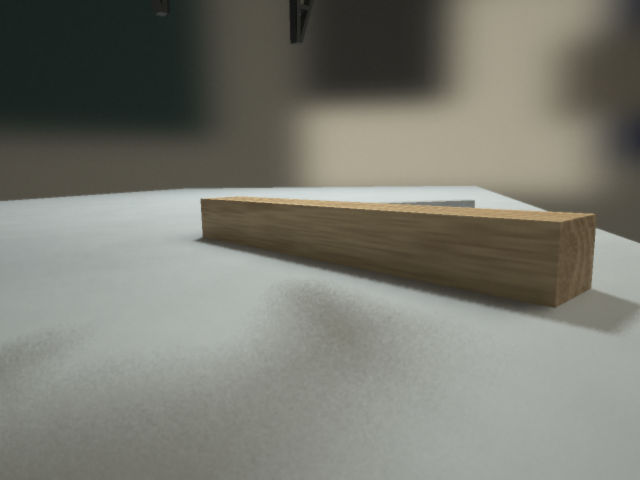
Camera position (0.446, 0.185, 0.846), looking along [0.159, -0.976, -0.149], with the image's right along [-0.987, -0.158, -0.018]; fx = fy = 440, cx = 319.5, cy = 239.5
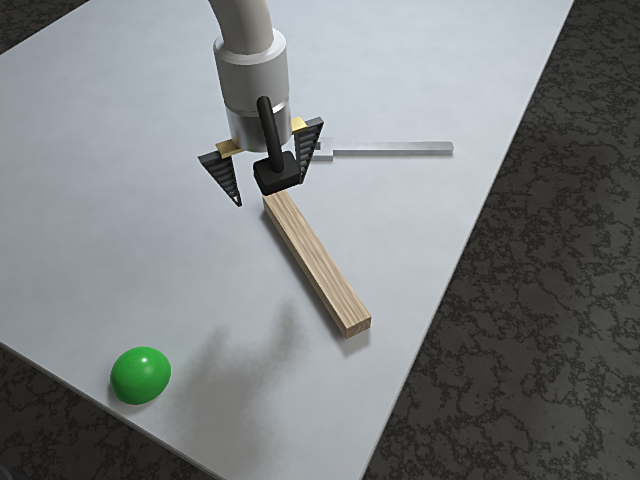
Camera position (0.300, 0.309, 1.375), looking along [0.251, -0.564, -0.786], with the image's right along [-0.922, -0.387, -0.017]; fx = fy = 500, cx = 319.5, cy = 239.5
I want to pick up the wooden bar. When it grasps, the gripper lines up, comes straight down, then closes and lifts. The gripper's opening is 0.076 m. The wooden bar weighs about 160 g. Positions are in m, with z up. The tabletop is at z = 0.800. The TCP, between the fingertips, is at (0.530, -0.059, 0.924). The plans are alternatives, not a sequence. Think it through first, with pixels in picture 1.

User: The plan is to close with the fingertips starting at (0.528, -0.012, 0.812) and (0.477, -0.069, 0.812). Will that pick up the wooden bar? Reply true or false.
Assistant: Open fingertips: (218, 246) and (337, 231)
Their height above the table: 0.012 m
Way in: a finger hits the wooden bar at (335, 203).
Answer: false

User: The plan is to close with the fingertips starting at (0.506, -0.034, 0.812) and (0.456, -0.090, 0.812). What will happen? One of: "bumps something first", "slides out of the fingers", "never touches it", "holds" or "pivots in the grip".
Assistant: Open fingertips: (273, 240) and (375, 227)
Their height above the table: 0.012 m
Way in: clear.
The fingers overlap it by 0.017 m from their tips.
Width at the pads: 0.035 m
Once gripped, the pads press on it head-on.
Weight: about 160 g
Center of mass: (333, 229), 0.001 m horizontally from the middle of where it's gripped
The pads can hold that.
Answer: holds
